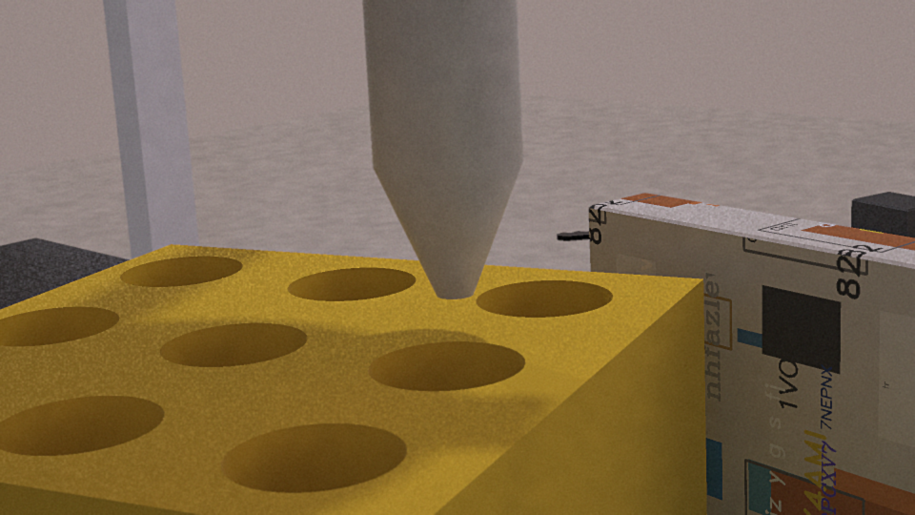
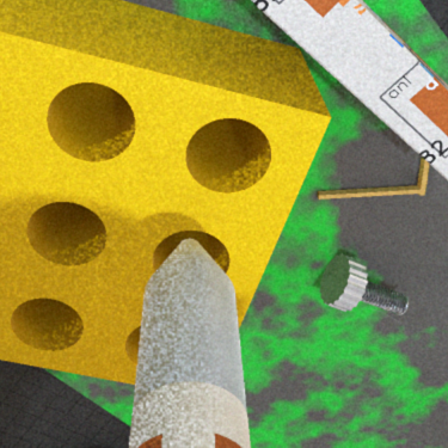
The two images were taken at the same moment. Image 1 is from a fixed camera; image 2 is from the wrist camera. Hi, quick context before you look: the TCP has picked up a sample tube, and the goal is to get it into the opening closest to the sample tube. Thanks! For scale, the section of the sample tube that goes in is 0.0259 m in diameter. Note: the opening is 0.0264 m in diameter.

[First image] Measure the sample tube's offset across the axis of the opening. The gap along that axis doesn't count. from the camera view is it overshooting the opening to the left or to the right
to the right
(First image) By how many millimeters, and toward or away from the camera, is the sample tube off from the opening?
12.9 mm away from the camera.
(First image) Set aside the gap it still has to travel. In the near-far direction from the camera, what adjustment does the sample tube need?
Move it nearer the camera.
